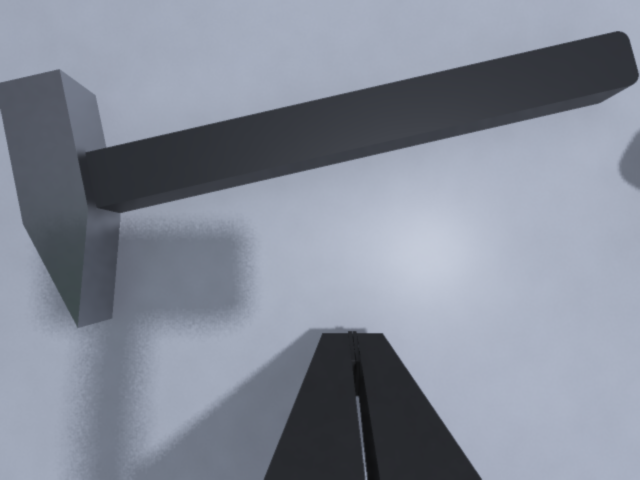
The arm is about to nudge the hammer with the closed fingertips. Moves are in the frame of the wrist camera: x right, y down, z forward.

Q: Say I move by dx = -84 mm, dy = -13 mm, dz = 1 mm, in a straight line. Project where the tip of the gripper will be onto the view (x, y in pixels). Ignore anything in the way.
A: (98, 308)

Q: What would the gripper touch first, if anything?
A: The hammer

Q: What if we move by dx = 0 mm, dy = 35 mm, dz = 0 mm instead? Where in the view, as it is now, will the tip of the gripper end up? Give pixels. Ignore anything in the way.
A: (351, 455)
